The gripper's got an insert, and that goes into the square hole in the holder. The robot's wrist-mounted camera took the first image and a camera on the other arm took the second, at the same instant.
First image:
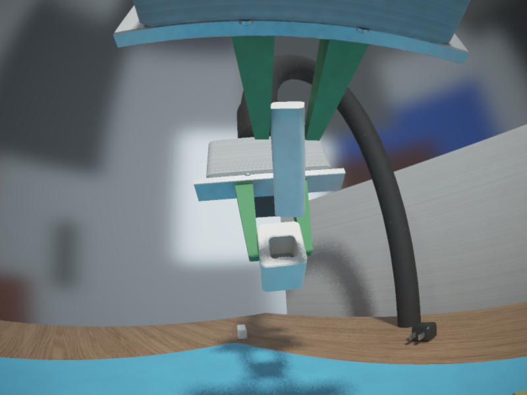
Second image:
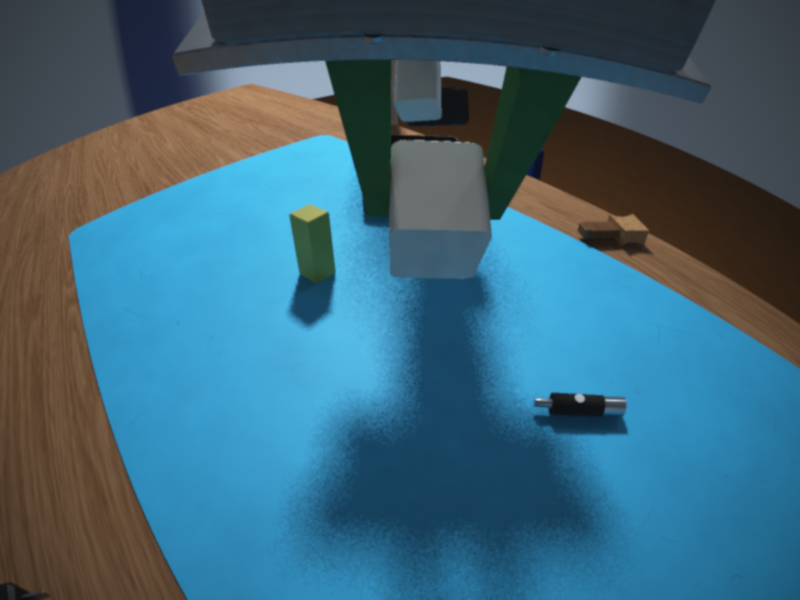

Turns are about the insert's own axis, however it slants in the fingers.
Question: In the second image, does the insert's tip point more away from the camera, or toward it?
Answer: Toward
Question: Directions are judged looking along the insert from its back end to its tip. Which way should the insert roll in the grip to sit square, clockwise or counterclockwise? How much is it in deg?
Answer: Counterclockwise, 10°
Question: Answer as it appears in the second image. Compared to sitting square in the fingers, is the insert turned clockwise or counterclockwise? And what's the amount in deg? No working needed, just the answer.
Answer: Counterclockwise, 10°
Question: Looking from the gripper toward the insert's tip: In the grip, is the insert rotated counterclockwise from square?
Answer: No
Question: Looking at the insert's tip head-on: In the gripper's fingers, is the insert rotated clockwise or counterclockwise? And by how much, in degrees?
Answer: Counterclockwise, 10°
